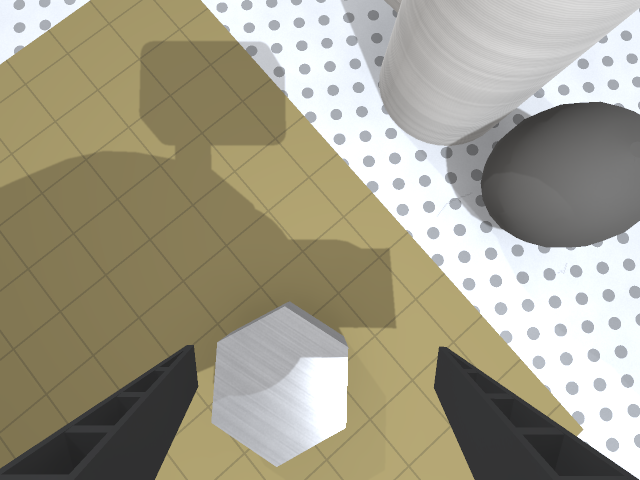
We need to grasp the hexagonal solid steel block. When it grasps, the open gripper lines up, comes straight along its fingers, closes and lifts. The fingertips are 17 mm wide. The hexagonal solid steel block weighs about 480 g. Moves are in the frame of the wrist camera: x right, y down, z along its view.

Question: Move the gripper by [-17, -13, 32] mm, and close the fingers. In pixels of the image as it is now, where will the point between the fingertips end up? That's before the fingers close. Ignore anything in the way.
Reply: [281, 309]

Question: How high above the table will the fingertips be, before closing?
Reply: 15 mm

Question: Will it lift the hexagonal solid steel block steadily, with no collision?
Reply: No.

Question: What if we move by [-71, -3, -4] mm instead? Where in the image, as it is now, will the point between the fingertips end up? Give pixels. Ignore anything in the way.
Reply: [110, 363]

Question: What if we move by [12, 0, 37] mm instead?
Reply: [342, 333]

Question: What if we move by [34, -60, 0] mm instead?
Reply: [412, 199]

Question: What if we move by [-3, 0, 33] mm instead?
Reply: [312, 335]

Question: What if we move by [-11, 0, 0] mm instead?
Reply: [286, 366]

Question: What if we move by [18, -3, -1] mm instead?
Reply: [366, 358]

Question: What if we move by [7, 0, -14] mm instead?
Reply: [337, 387]

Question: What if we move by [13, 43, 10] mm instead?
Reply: [350, 466]
